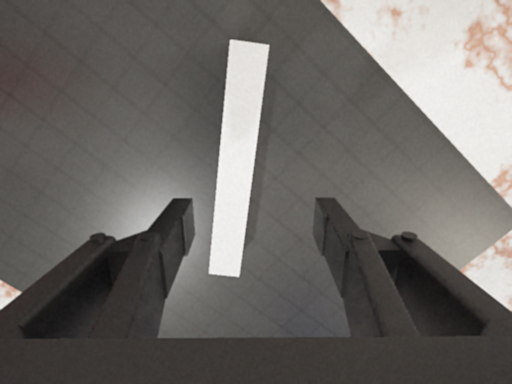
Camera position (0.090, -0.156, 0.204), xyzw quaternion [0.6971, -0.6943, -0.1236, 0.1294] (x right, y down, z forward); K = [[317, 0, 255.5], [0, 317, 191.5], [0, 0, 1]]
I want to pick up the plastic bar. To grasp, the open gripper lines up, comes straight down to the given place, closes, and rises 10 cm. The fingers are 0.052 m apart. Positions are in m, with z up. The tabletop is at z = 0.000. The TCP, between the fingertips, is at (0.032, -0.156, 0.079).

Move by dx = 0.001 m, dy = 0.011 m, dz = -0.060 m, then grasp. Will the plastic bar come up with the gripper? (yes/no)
yes

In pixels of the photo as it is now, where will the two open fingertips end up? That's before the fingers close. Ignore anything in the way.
(193, 172) and (279, 172)

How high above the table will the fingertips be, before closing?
0.019 m

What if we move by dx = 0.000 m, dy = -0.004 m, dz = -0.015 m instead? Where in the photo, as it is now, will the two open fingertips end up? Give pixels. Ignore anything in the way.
(207, 203) and (315, 203)

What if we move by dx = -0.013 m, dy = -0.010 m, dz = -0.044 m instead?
(225, 205) and (315, 205)

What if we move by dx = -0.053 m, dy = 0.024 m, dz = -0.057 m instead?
(177, 253) and (256, 253)

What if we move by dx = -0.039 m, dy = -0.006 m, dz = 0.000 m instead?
(212, 290) and (321, 289)

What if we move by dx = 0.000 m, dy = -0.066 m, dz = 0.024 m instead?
(362, 245) and (504, 244)

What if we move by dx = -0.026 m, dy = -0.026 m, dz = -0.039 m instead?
(253, 228) and (343, 228)

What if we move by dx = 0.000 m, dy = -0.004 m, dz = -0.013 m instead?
(206, 204) and (316, 204)
